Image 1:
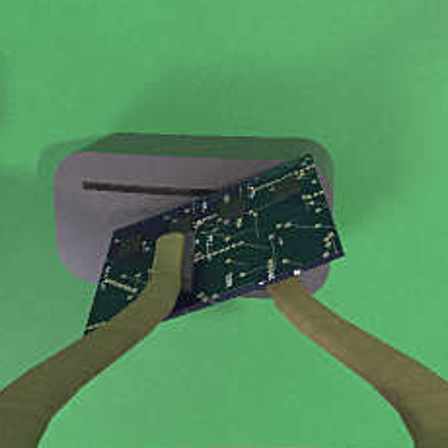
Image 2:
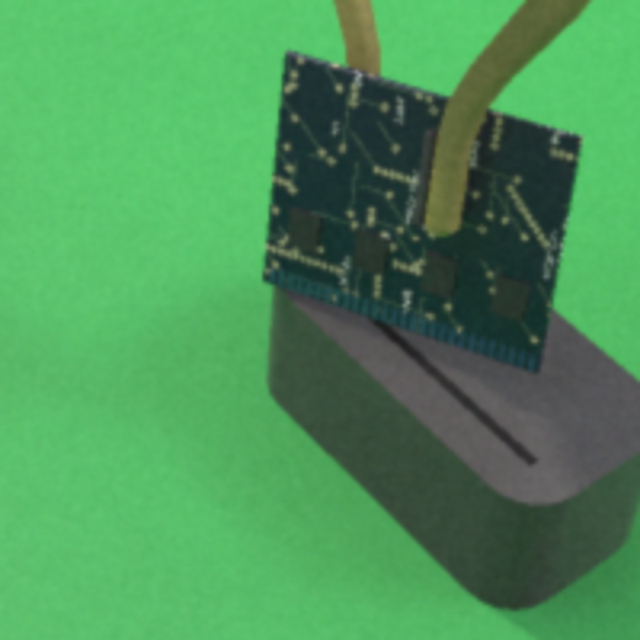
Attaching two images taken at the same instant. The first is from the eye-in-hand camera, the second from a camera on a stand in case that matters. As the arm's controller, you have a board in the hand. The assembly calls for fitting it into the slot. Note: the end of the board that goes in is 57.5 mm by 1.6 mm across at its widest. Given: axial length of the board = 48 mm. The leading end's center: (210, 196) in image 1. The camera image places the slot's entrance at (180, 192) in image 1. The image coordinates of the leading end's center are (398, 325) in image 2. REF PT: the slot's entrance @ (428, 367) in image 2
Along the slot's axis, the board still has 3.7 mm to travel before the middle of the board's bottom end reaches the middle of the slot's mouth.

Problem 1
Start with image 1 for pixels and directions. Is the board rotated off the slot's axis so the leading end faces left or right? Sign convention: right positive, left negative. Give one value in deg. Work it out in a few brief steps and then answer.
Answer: Leading end at (210, 196)
30 mm back along its center line: (209, 257)
If it were straight, that would be at (184, 233)
The difference has a component of 24.2 px right
At about 4.41 px/mm, that's 24.2 / 4.41 = 5.5 mm
Its rear end leans asin(5.5 / 30) = 11° that way, so its leading end points left
So: -11
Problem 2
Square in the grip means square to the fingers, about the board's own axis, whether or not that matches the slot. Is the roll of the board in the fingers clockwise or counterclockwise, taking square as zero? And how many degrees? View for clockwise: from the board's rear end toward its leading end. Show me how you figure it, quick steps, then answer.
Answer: Across its leading end, its midline runs from (118, 231) to (307, 156)
Square in the fingers, that would run from (106, 197) to (314, 193)
So it's rolled about 23° counterclockwise
So: counterclockwise, 23°
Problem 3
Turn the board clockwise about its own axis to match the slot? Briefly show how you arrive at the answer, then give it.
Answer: Across its leading end, its midline runs from (118, 231) to (307, 156)
Matched to the slot, that would run from (106, 197) to (314, 193)
So it's rolled about 23° counterclockwise
So: yes
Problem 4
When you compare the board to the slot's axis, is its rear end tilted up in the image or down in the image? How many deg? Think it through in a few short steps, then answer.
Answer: Leading end at (210, 196)
30 mm back along its center line: (209, 257)
If it were straight, that would be at (184, 233)
The difference has a component of 23.2 px down in the image
At about 4.13 px/mm, that's 23.2 / 4.13 = 5.6 mm
Its rear end leans asin(5.6 / 30) = 11° that way, so its leading end points up in the image
So: down, 11°
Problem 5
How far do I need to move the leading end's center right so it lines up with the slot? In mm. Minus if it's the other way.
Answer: -9.0
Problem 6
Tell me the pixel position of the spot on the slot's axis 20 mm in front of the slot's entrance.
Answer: (161, 213)
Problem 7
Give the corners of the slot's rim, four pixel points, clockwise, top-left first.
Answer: (82, 181), (286, 192), (286, 200), (83, 189)
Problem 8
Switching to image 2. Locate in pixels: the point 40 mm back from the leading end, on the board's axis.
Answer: (425, 131)
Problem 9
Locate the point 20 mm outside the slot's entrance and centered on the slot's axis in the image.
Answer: (440, 290)
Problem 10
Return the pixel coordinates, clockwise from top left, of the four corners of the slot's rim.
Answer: (326, 281), (336, 276), (538, 460), (529, 466)
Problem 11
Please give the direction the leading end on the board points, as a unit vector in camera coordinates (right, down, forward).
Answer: [-0.14, 0.88, 0.45]
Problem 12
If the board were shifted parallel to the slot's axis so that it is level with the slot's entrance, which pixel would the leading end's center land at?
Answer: (396, 339)
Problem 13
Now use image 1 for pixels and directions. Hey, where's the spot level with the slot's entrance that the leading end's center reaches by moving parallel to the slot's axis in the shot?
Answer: (213, 192)
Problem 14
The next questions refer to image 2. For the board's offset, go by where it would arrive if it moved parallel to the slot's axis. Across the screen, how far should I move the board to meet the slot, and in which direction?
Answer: 6.8 mm to the right
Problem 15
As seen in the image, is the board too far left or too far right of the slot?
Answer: Too far left
